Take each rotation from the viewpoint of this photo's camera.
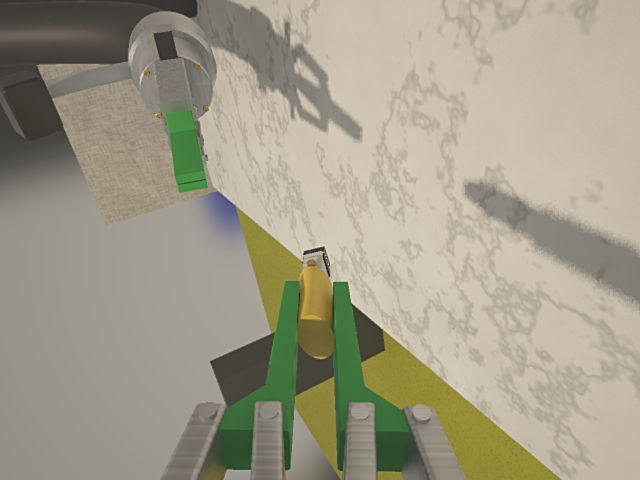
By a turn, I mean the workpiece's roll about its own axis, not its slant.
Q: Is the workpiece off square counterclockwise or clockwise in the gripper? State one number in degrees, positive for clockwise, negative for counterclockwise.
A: -17
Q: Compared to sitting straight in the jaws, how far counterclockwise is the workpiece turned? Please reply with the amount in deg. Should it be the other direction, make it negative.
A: 17
